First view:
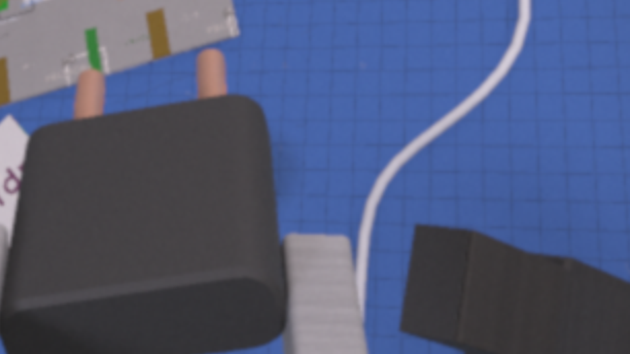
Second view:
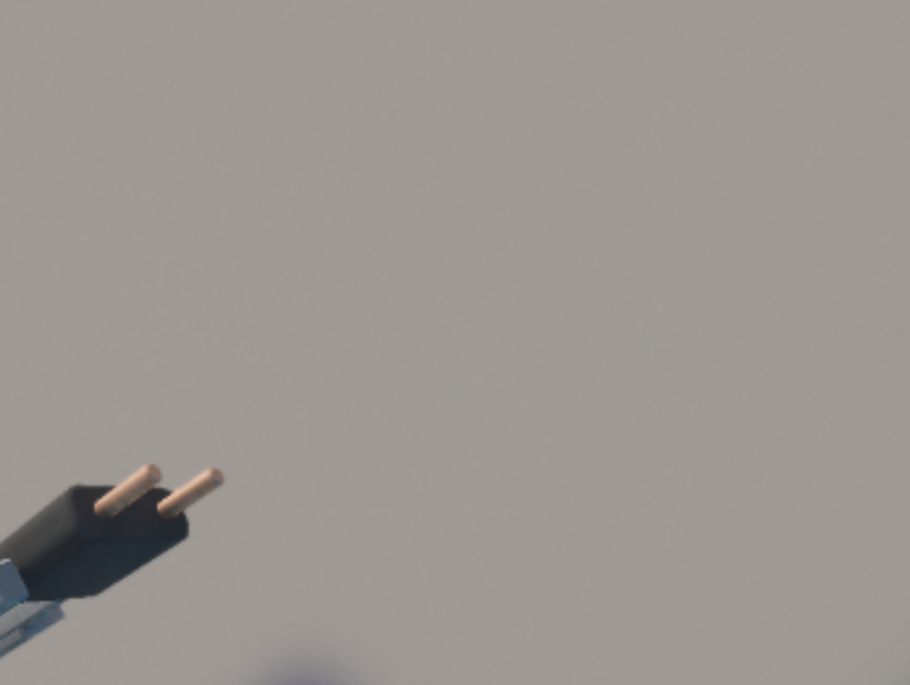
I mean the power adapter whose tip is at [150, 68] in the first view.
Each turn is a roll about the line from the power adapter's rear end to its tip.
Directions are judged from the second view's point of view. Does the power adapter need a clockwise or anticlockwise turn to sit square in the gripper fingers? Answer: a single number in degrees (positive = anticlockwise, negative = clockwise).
14
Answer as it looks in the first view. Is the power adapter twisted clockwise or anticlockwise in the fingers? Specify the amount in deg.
14° anticlockwise
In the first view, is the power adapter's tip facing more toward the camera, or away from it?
Away
